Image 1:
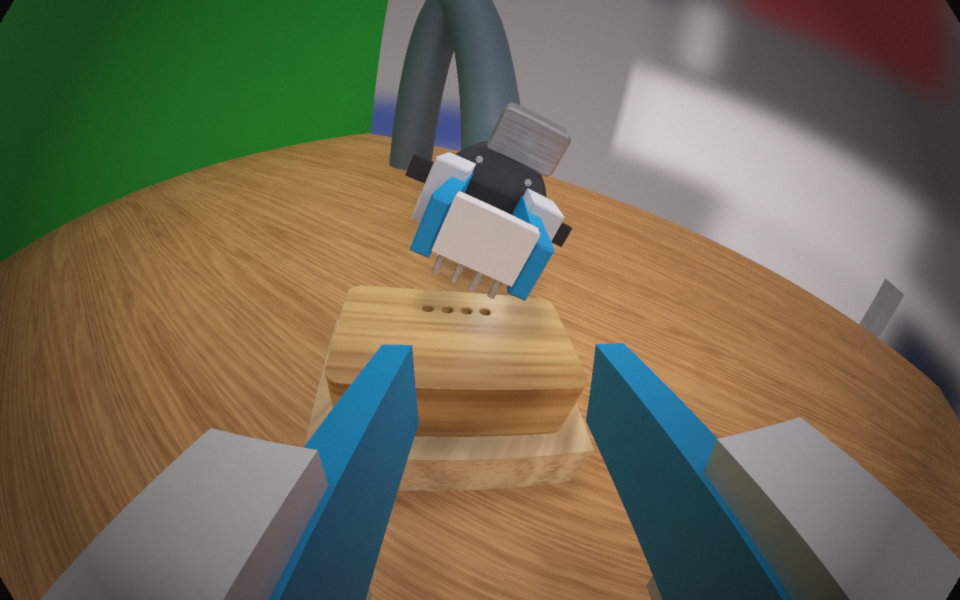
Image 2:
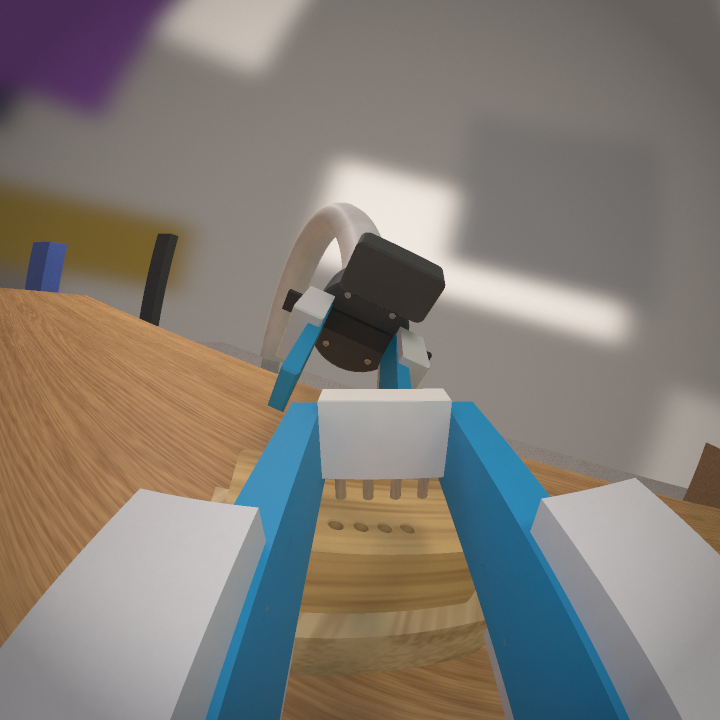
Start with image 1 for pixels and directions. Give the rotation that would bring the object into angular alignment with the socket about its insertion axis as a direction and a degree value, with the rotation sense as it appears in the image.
anticlockwise 13 deg
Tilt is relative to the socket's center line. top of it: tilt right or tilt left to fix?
left
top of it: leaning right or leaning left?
right
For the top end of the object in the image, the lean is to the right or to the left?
right
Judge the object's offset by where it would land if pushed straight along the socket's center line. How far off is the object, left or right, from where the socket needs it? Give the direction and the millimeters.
0.9 mm right
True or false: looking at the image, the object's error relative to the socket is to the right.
True
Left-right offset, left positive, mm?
-0.9 mm
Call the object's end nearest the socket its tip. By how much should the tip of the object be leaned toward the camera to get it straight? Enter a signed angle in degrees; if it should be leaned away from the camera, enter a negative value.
-6°
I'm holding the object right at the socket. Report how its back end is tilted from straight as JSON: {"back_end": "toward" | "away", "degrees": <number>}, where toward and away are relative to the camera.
{"back_end": "away", "degrees": 6}
